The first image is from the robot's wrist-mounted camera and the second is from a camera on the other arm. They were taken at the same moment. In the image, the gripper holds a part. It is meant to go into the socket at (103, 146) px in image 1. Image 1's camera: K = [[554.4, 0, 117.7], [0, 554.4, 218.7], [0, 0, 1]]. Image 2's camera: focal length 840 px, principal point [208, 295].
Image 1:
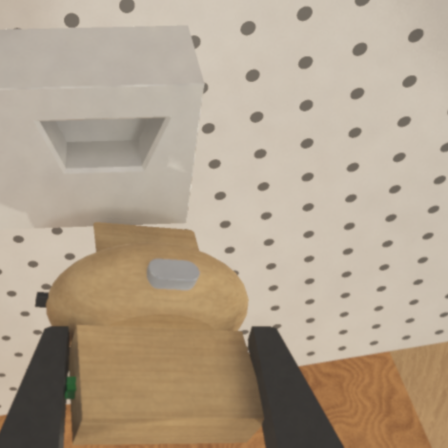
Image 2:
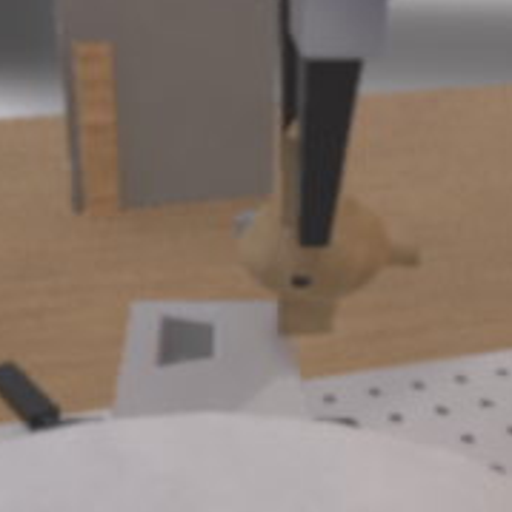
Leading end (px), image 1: [137, 242]
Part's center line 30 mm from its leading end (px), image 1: [163, 390]
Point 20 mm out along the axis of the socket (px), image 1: [107, 240]
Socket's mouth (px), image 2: [187, 337]
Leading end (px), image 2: [310, 319]
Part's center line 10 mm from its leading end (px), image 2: [312, 268]
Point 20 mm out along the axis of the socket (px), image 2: [186, 233]
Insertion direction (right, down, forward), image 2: [0.00, 0.90, 0.43]
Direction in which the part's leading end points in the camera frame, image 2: [0.00, 0.93, 0.37]
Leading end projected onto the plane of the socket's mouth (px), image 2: [309, 322]
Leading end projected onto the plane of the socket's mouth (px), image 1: [137, 239]
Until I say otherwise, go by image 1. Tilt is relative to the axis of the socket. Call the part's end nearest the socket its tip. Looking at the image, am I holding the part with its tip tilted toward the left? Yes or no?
Yes
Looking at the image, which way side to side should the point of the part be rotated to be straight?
Right
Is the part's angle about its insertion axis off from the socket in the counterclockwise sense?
No.
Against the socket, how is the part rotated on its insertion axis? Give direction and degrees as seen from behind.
Clockwise 12.8°
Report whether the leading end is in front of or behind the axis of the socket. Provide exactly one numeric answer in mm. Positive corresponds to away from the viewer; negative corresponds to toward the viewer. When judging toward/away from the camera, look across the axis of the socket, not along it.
22.7
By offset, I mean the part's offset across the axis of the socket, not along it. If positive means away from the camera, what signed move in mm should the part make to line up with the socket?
-22.7 mm
